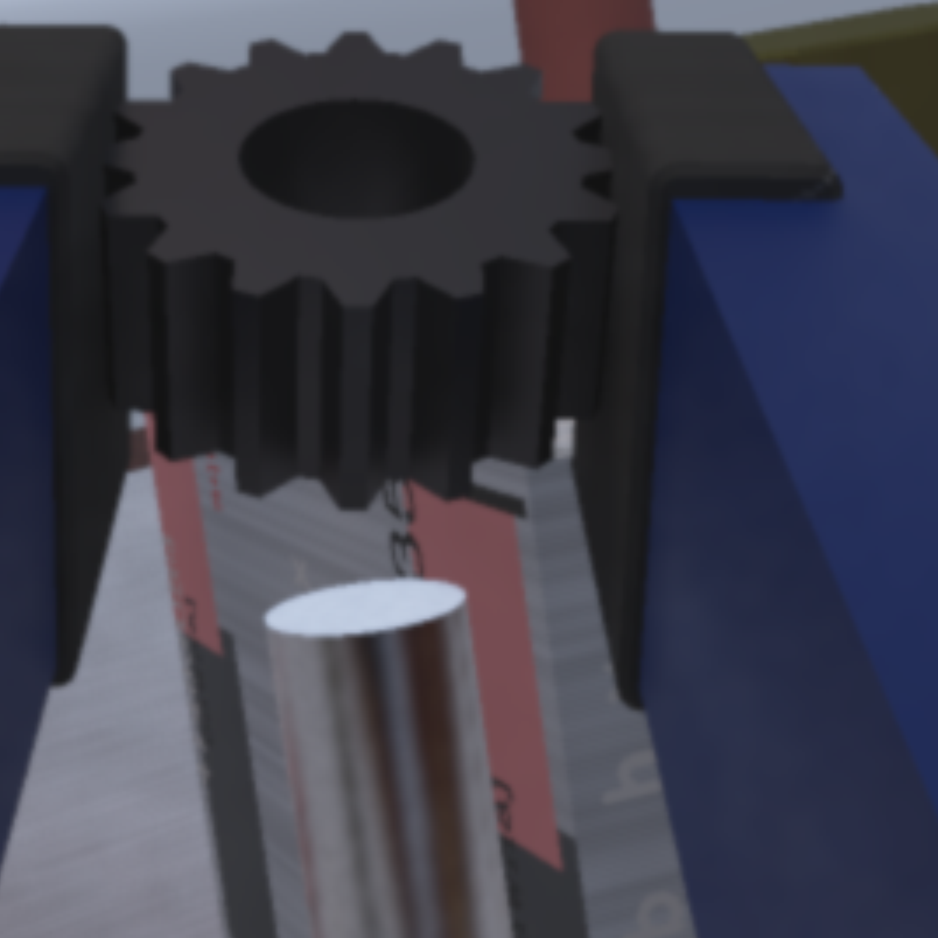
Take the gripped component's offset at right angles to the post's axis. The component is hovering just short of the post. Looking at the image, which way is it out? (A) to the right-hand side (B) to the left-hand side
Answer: A

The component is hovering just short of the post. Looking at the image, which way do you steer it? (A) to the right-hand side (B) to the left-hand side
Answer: B

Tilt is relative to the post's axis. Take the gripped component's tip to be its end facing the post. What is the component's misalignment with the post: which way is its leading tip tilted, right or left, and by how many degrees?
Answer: Left, 7 degrees

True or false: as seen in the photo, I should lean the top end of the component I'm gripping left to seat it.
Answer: True

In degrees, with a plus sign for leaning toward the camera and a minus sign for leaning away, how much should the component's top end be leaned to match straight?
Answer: -28°

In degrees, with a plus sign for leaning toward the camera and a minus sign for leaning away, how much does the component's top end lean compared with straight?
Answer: +28°
